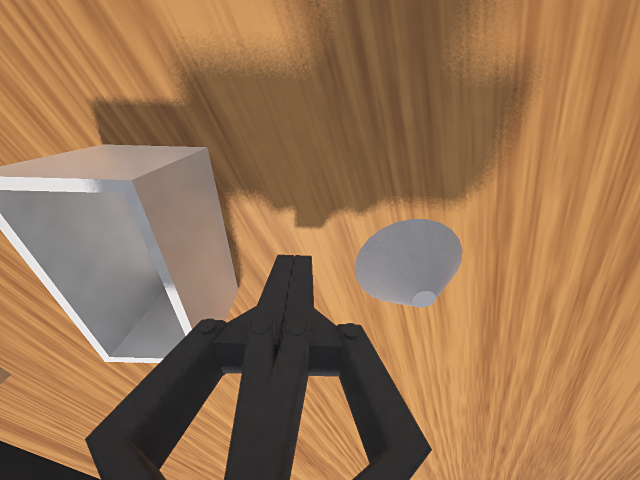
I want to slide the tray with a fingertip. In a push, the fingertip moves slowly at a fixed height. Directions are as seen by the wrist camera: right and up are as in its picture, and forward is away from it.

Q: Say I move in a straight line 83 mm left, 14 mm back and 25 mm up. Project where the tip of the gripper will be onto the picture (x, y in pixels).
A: (77, 207)

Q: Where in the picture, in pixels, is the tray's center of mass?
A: (160, 252)

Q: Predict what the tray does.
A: It slides, and turns counterclockwise by about 45° (seen from above).
